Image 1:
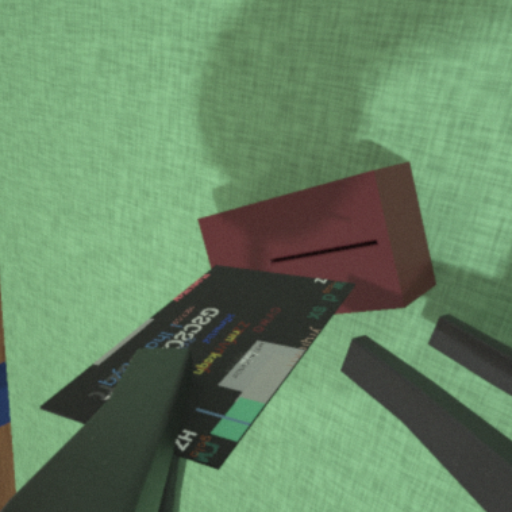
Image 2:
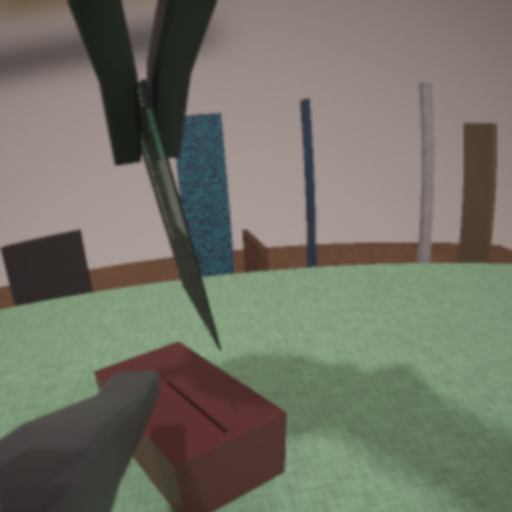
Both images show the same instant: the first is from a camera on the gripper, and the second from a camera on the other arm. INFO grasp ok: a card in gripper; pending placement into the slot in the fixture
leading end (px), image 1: [281, 274]
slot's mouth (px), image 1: [319, 252]
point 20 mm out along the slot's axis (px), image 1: [293, 263]
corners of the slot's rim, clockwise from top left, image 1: [270, 259], [374, 240], [375, 244], [271, 263]
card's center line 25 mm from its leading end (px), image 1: [246, 308]
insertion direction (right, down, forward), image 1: [0.60, -0.27, 0.75]
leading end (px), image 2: [199, 313]
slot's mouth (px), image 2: [193, 403]
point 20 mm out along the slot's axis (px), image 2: [188, 365]
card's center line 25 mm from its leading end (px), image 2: [182, 255]
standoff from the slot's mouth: 47.7 mm
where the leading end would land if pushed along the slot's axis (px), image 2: [210, 415]
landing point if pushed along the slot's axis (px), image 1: [346, 245]
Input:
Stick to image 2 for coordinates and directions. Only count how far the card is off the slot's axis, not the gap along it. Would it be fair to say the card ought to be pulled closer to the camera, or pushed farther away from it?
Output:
pushed
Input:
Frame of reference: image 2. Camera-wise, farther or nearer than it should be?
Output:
Nearer
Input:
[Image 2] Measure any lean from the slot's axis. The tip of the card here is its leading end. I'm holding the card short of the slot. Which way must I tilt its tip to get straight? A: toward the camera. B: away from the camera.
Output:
A
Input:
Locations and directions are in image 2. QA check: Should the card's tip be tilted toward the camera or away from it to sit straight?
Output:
The tip should be tilted 10° toward the camera.
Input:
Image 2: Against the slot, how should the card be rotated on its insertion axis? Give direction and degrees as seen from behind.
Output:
Anticlockwise 17°
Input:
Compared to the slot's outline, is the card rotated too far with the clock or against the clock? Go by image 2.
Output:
with
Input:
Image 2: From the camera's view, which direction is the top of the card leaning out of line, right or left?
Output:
Left
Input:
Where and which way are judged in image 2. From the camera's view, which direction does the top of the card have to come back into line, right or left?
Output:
Right
